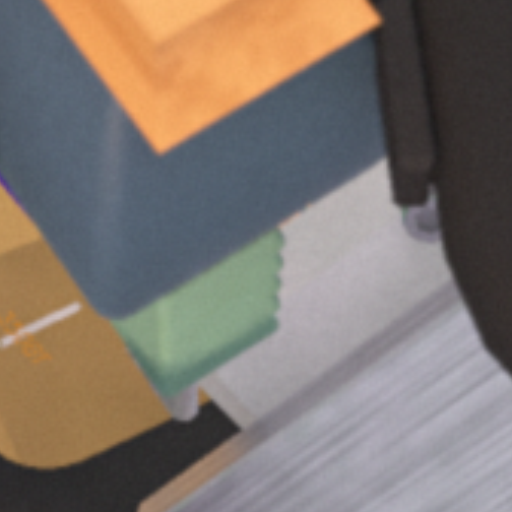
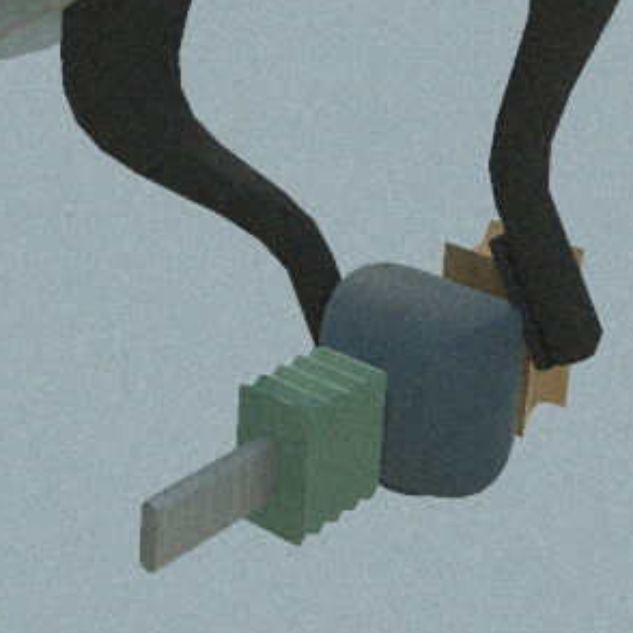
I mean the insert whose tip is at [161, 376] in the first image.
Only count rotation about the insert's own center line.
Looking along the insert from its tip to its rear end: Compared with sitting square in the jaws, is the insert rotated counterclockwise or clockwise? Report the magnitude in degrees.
30 deg clockwise

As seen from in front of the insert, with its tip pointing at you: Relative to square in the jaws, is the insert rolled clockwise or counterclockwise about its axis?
Clockwise

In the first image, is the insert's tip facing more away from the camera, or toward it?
Away

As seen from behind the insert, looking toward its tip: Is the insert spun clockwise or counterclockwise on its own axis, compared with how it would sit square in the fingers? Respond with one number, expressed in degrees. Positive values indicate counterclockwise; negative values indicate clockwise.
30

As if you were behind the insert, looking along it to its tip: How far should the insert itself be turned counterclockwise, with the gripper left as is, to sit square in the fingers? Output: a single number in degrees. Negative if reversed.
-30
